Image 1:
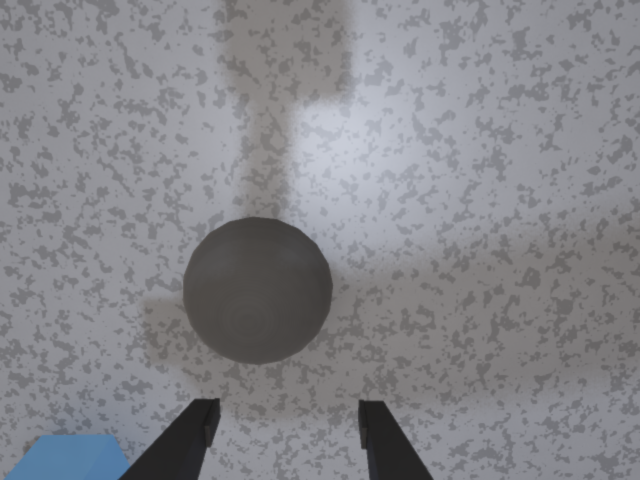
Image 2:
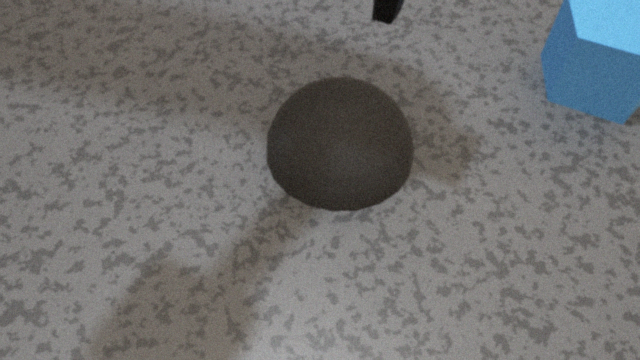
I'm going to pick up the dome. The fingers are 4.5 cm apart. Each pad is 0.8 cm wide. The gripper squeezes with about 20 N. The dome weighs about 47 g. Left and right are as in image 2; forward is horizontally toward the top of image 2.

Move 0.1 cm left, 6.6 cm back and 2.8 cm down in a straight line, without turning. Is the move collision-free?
Yes.
